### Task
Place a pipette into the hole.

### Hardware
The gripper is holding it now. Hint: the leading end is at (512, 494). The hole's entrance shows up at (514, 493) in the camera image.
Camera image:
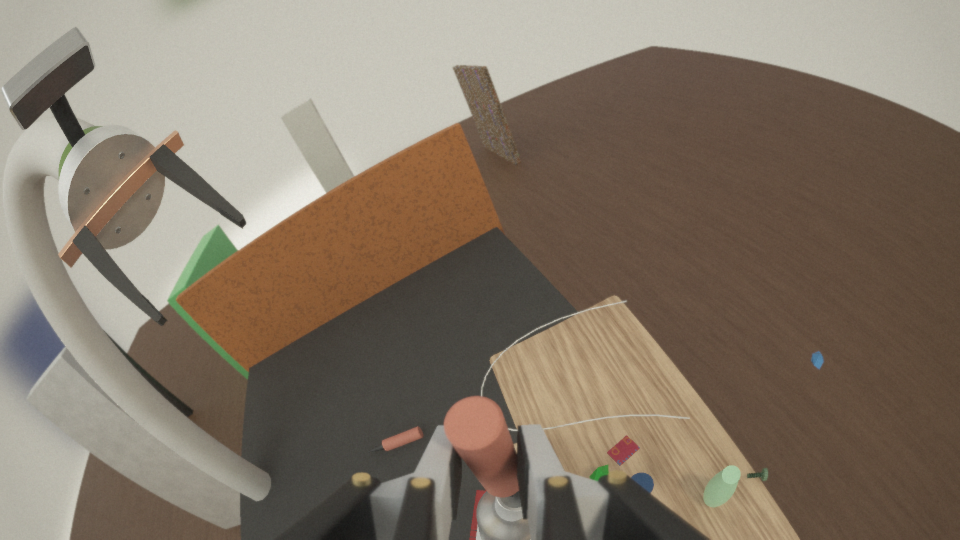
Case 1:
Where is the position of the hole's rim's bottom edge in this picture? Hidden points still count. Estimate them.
(515, 508)
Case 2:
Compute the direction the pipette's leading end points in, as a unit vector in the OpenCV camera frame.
[0.20, 0.73, 0.65]
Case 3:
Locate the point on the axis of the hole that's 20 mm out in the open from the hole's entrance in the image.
(517, 483)
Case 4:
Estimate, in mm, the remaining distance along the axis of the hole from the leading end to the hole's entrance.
Unclear when looking along the axis: about 0 to 15 mm. A side view would help.
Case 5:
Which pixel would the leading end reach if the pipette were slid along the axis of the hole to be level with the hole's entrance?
(511, 497)
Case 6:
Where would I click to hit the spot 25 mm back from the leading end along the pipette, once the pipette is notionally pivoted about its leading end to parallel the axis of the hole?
(515, 481)
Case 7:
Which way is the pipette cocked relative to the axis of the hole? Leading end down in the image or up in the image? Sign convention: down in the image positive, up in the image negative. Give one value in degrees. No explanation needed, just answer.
1
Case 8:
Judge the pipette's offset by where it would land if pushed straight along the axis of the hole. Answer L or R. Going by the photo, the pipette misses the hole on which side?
L
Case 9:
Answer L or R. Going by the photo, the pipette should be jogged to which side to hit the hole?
R
